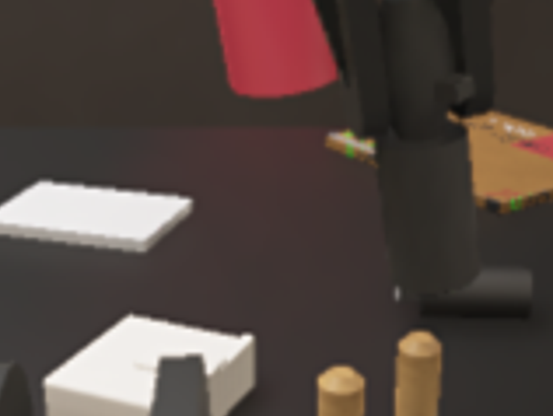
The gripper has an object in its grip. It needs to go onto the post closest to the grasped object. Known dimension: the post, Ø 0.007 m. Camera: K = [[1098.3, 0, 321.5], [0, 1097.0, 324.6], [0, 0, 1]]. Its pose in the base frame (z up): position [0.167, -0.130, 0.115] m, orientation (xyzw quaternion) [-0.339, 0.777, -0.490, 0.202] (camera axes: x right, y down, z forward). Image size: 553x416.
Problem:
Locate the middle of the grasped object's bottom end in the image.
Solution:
(435, 275)

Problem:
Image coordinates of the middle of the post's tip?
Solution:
(420, 337)

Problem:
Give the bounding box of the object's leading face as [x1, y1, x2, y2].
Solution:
[390, 255, 481, 295]

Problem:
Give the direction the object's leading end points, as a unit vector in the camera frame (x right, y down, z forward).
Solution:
[0.14, 0.87, 0.46]

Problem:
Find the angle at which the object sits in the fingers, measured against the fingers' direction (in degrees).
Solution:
0°

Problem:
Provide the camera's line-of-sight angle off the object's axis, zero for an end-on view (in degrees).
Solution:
64°

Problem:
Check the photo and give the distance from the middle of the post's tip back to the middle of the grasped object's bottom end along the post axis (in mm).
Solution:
11.7 mm

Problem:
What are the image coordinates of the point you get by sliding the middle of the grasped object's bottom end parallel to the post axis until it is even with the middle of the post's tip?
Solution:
(430, 341)

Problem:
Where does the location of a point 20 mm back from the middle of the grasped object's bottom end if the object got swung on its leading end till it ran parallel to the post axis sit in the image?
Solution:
(443, 151)

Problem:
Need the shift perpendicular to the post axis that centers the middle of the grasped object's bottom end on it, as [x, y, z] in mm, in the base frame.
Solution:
[2.0, 0.2, 0.0]

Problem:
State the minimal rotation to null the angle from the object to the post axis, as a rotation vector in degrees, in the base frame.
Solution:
[8, -5, 0]

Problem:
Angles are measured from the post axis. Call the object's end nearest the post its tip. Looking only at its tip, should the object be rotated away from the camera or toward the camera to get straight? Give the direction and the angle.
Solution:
Toward the camera, 3°

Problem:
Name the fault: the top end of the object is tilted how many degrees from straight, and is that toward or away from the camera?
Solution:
3 degrees toward the camera

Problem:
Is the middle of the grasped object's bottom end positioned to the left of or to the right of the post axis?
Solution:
Right

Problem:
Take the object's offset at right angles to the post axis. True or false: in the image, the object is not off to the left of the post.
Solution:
True
